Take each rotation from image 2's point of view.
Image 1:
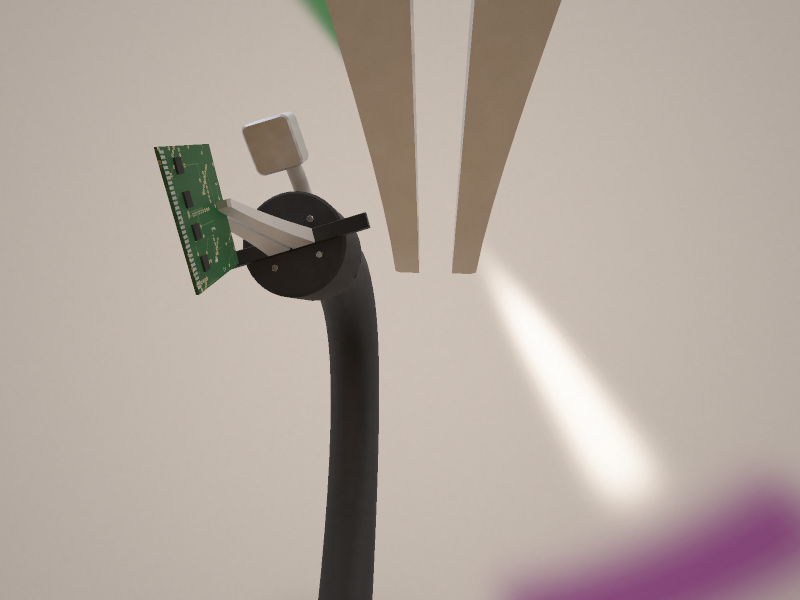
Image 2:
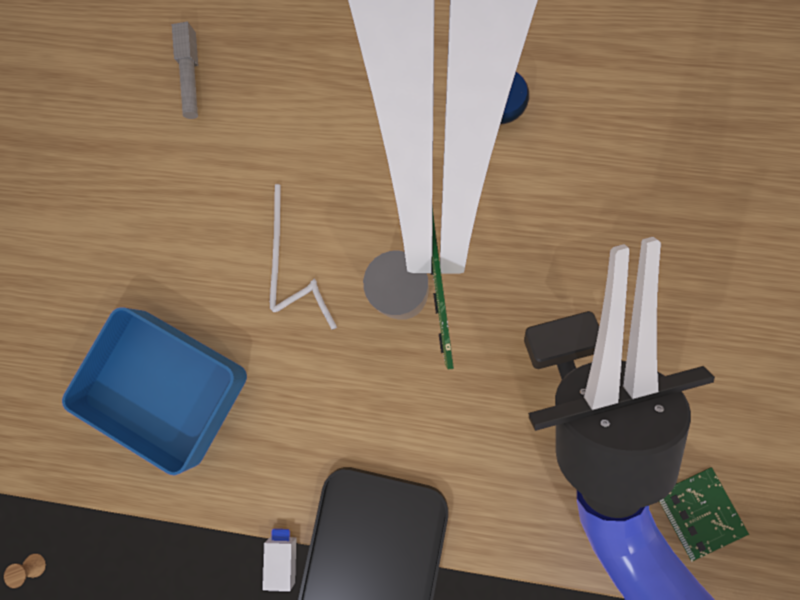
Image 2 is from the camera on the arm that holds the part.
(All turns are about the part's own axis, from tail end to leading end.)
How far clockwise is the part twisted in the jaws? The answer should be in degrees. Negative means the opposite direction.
-9
